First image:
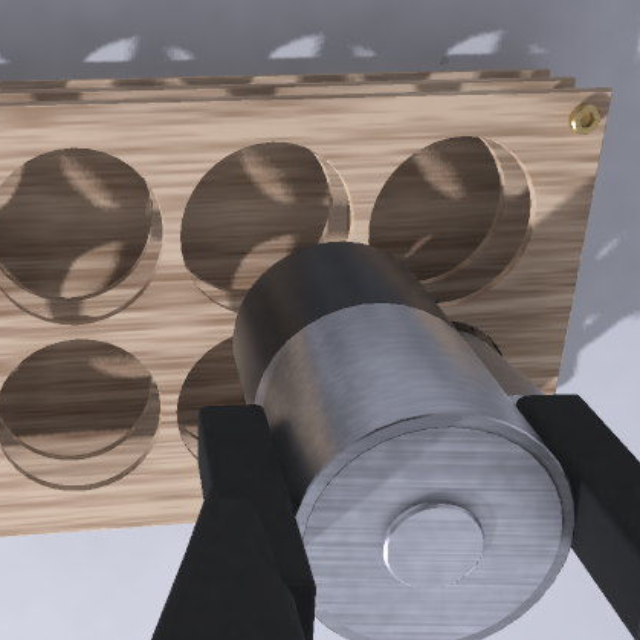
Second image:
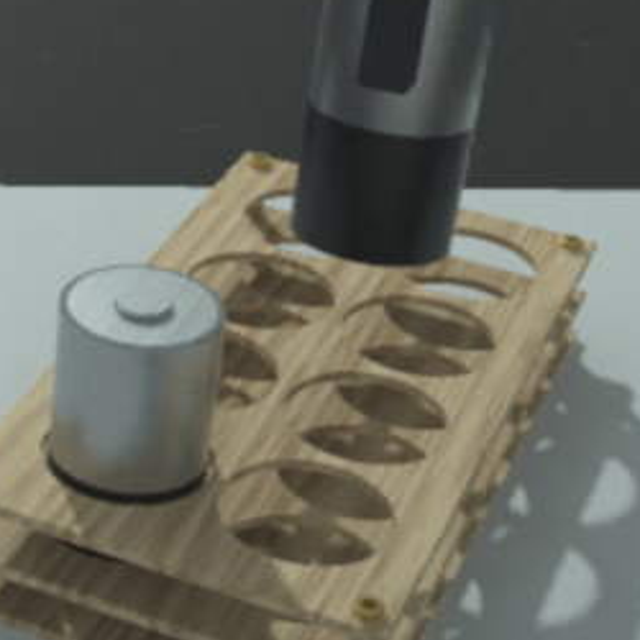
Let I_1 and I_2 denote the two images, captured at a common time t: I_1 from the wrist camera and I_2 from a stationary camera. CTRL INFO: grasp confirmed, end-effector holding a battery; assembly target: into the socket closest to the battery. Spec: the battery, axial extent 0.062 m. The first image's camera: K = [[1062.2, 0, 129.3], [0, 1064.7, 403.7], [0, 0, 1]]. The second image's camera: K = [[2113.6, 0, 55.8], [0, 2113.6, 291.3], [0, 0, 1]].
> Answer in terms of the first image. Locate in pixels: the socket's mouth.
[268, 232]
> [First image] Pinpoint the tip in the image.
[331, 336]
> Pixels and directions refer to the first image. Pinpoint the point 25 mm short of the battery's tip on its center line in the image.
[364, 403]
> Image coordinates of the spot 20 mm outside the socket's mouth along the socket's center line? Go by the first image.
[295, 263]
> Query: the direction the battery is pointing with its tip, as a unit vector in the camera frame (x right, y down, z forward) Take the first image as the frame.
[-0.02, -0.44, 0.90]
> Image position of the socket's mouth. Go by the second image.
[366, 416]
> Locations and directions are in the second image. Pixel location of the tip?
[369, 236]
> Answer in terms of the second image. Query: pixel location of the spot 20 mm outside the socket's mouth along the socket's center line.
[380, 336]
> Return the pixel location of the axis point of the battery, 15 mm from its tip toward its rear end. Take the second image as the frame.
[381, 167]
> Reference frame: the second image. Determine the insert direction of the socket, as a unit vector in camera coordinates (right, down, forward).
[-0.06, 0.86, 0.51]
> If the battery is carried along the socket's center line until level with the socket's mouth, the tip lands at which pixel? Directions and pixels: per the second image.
[342, 409]
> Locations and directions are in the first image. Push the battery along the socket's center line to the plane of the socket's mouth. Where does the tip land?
[267, 258]
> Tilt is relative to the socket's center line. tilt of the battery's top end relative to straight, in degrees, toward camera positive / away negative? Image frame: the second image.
-7°
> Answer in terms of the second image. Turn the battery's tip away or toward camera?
away
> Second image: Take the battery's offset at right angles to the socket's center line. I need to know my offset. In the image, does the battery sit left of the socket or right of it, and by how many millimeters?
Left of it, 5.4 mm
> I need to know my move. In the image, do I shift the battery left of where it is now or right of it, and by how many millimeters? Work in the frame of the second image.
Right of it, 5.4 mm
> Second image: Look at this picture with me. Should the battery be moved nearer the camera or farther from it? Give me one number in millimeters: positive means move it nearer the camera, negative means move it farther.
+1.0 mm
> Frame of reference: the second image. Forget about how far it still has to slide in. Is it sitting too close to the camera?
No
